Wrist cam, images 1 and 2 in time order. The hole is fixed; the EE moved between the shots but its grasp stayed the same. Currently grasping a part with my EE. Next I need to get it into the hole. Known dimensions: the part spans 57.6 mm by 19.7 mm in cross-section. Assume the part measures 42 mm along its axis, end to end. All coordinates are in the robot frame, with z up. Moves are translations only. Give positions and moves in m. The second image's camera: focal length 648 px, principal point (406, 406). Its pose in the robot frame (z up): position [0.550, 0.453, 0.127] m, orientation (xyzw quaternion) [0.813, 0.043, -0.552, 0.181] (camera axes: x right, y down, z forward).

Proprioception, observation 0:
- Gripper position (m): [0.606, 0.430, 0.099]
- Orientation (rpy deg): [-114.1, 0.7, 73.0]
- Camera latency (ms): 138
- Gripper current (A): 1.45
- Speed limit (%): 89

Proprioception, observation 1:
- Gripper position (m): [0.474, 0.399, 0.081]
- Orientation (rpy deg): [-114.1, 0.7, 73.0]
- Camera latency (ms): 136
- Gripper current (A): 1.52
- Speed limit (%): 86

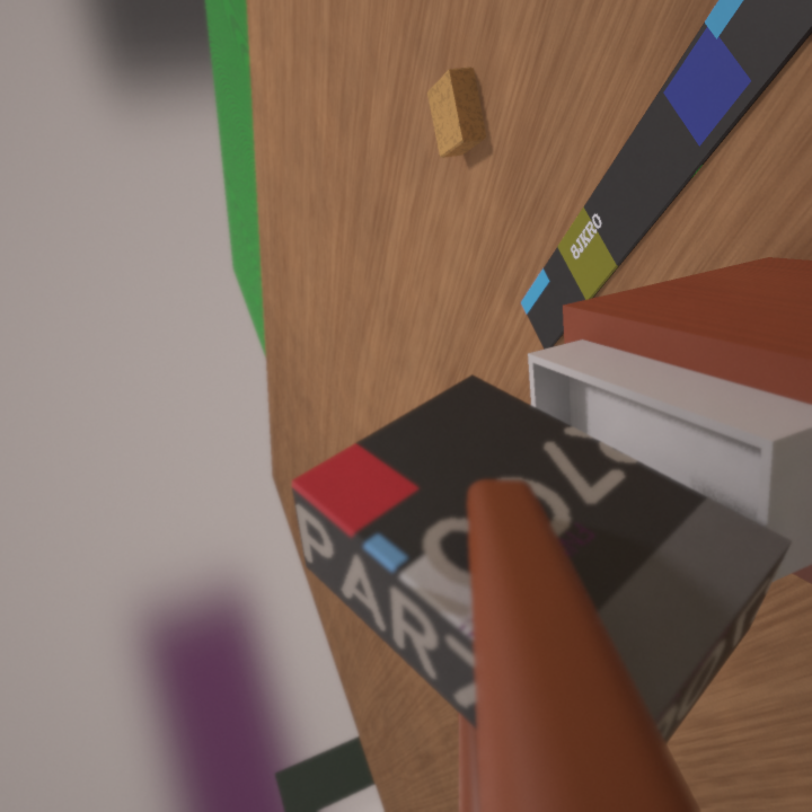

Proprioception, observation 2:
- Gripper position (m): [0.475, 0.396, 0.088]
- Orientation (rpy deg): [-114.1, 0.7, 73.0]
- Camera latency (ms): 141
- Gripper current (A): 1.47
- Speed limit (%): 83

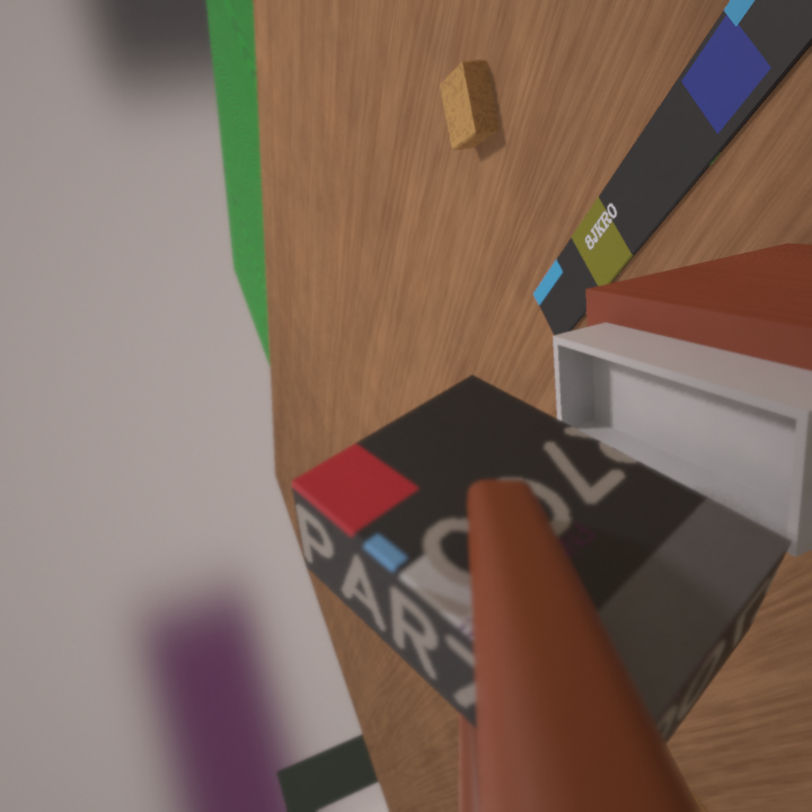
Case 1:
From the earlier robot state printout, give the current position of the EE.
[0.475, 0.396, 0.088]
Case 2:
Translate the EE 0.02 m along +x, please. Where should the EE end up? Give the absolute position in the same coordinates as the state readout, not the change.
[0.495, 0.396, 0.088]
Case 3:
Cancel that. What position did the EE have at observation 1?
[0.474, 0.399, 0.081]
